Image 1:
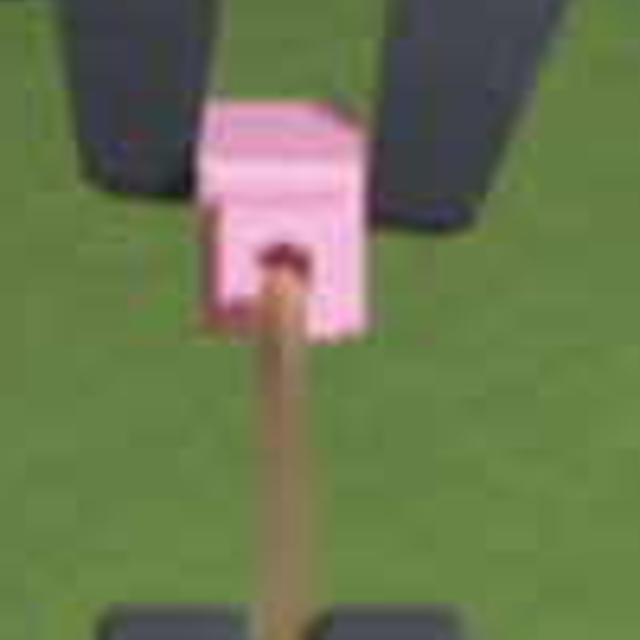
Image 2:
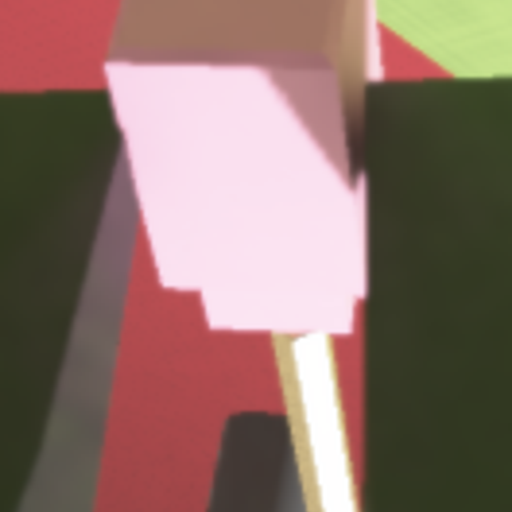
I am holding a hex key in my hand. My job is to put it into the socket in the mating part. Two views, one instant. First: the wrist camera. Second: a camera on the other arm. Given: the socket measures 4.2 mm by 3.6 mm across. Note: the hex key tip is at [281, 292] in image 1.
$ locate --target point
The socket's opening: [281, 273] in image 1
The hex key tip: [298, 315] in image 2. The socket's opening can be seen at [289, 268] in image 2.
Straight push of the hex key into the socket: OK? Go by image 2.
Yes. It's lined up and straight, so slide it straight in.
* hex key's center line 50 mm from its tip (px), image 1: [281, 565]
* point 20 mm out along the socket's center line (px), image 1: [282, 363]
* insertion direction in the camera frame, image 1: [0.00, -0.39, 0.92]
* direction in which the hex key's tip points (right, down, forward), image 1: [0.00, -0.39, 0.92]
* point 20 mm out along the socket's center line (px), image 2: [323, 451]
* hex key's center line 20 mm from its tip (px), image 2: [328, 486]
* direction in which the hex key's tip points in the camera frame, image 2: [-0.05, -0.63, -0.77]
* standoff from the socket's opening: 4.6 mm
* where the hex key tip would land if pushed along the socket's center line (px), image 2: [289, 268]
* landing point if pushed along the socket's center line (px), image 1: [281, 273]
